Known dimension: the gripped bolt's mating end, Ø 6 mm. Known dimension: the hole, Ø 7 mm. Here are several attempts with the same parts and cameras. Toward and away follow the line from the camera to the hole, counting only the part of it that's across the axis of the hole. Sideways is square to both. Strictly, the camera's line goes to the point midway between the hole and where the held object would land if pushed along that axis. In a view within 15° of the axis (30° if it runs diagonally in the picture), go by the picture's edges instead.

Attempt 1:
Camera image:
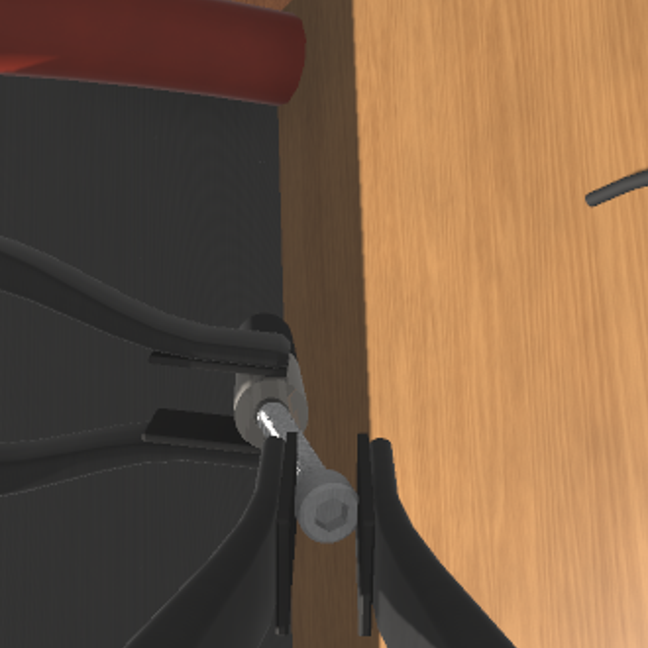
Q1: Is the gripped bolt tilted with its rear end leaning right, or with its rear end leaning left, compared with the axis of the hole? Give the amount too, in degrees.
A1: Right, 9°

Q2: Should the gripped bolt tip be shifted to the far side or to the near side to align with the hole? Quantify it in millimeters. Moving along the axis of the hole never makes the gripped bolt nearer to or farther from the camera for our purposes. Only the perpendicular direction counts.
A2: Far side, 2 mm

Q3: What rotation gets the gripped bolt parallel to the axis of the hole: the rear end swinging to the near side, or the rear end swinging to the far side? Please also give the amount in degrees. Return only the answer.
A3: Near side, 1°
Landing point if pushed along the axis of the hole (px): (271, 403)

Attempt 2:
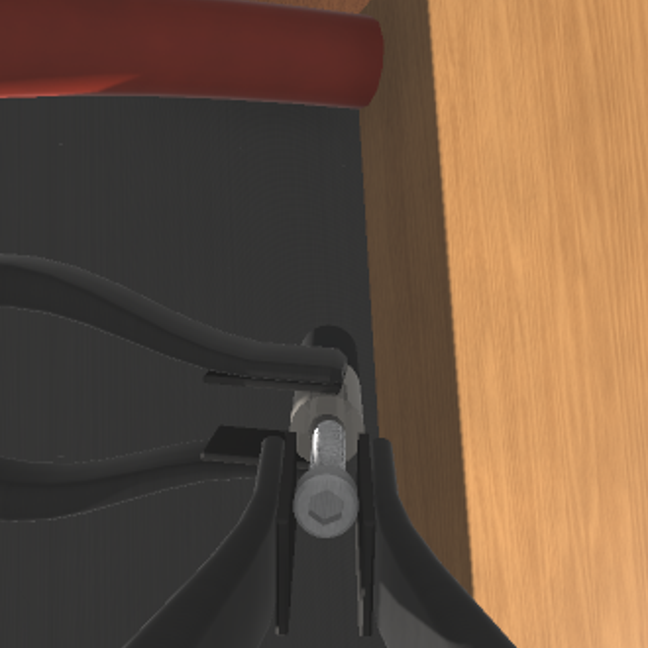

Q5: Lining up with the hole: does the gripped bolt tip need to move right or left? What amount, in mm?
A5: 0 mm

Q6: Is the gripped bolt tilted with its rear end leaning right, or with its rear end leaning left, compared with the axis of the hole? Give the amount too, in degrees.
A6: 0°

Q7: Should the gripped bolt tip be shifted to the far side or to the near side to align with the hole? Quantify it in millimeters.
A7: Far side, 1 mm

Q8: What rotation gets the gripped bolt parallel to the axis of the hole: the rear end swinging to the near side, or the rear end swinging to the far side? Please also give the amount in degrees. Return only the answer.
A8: Far side, 6°
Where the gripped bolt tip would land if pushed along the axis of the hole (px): (329, 425)

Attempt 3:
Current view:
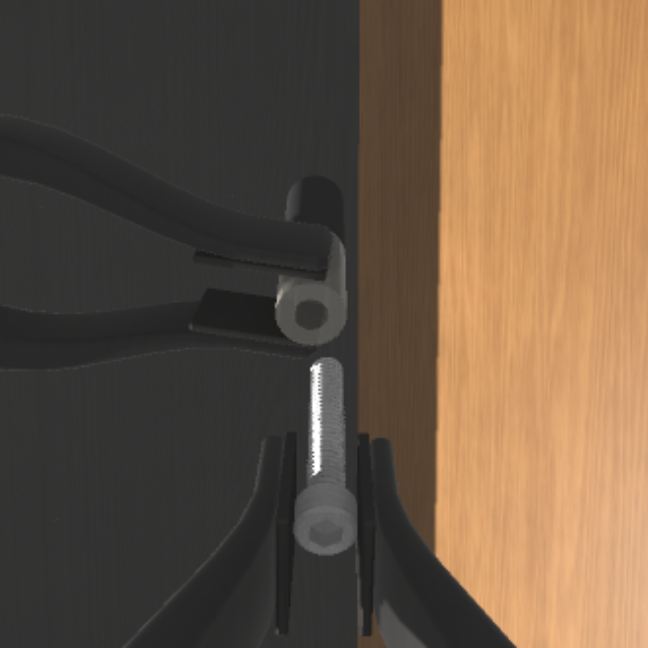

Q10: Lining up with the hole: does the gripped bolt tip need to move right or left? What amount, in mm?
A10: Left, 3 mm

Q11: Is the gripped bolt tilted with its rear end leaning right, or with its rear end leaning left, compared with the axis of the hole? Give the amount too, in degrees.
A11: 0°

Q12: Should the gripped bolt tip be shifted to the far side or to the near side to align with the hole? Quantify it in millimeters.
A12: 0 mm

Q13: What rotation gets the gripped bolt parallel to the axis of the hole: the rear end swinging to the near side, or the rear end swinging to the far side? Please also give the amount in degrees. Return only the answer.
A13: 0°
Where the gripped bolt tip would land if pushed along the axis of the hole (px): (327, 315)

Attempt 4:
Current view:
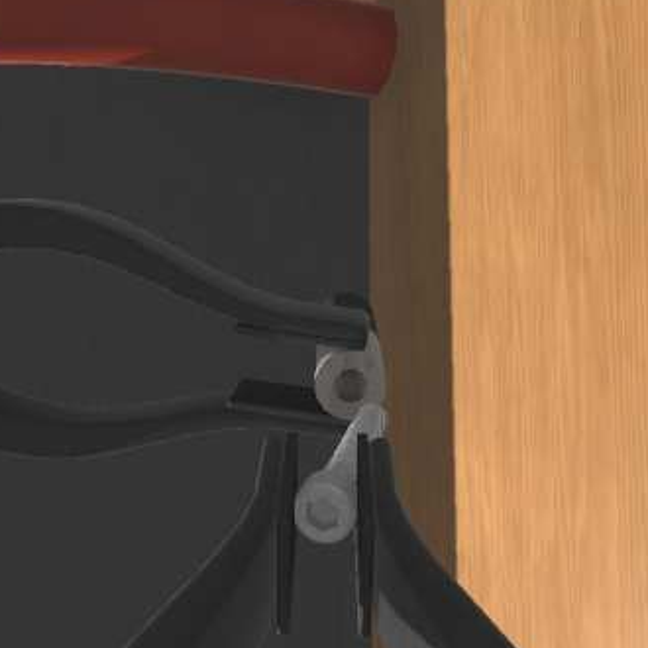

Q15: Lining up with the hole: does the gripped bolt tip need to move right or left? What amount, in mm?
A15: Left, 4 mm

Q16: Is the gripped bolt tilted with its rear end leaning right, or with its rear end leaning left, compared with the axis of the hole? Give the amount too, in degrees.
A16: Left, 12°

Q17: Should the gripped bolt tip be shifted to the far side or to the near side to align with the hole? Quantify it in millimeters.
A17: Near side, 2 mm

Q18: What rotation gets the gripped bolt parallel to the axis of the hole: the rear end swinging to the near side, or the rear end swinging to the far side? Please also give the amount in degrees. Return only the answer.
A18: Far side, 1°
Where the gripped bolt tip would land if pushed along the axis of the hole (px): (369, 393)

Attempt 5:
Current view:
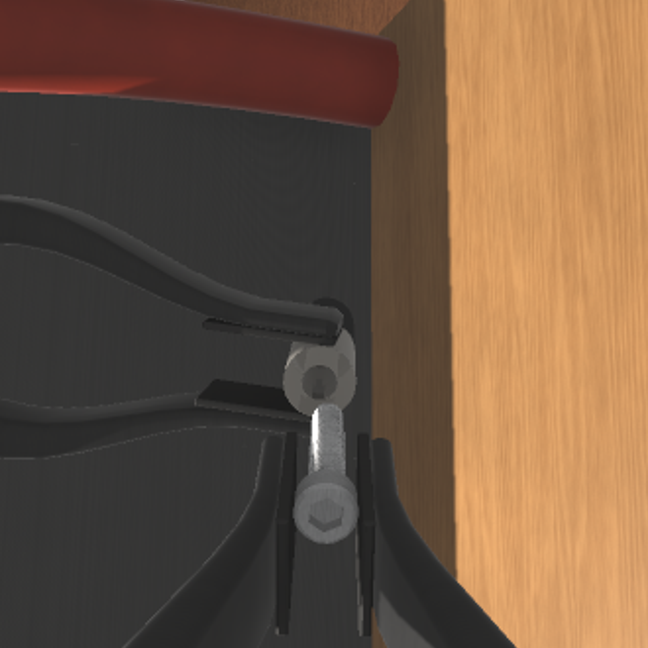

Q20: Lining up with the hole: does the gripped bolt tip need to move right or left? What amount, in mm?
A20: Left, 2 mm

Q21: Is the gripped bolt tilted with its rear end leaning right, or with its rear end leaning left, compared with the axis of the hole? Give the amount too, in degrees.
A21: Right, 1°

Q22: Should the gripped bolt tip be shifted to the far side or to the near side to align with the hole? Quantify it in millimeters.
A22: Near side, 4 mm

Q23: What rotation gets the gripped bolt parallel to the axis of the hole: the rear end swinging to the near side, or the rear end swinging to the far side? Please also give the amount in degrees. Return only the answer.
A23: Near side, 2°
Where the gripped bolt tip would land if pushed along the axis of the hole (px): (328, 402)

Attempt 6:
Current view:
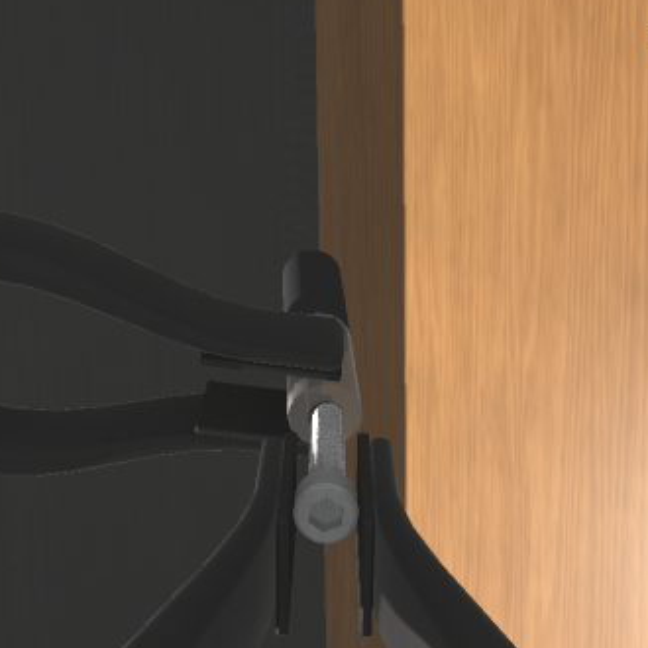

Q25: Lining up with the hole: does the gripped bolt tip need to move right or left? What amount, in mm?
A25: 0 mm

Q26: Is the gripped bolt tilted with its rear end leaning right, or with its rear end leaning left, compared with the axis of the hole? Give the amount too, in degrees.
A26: Left, 2°

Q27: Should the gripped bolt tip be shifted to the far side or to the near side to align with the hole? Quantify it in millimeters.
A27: Far side, 3 mm

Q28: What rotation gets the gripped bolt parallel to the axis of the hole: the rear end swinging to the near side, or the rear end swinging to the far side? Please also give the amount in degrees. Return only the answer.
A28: Far side, 18°
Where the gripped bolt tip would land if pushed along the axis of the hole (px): (326, 404)

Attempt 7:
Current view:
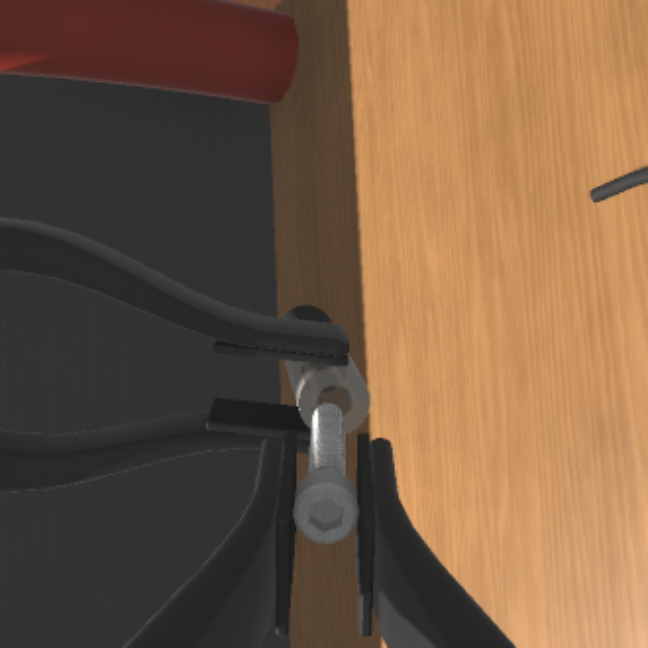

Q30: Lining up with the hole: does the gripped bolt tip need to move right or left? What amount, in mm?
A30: Right, 2 mm

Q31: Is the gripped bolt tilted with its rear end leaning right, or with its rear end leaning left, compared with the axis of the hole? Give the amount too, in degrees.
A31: Left, 7°

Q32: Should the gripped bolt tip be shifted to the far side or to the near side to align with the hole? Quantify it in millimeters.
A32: Far side, 1 mm

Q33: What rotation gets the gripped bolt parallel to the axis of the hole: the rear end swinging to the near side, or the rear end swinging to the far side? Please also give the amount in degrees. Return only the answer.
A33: Far side, 3°
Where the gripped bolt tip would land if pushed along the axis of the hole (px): (321, 400)

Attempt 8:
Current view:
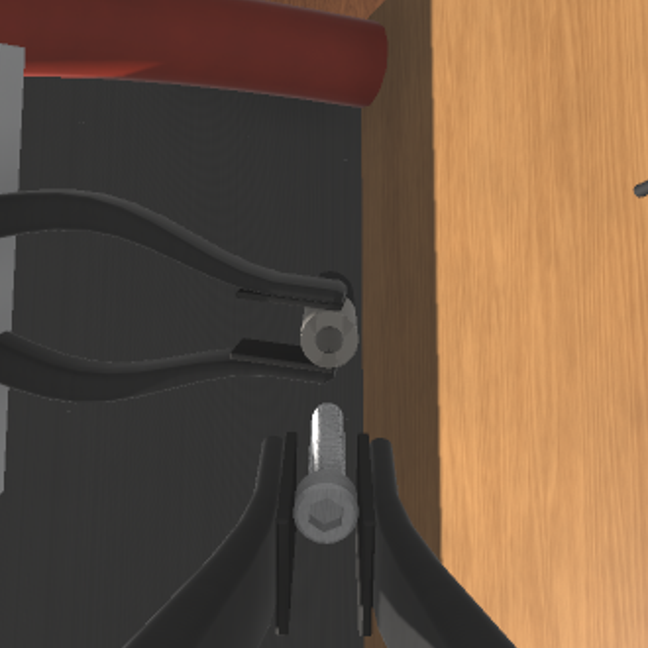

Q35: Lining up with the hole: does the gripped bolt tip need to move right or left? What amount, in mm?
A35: 0 mm

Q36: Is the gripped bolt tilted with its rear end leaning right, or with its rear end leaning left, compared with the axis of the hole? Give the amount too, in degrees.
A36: 0°

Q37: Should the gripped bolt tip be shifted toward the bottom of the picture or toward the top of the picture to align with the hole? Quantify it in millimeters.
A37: 0 mm

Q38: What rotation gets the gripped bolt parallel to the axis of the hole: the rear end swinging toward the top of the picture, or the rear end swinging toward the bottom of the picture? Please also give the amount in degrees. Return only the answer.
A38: 0°
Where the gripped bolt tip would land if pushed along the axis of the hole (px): (329, 339)
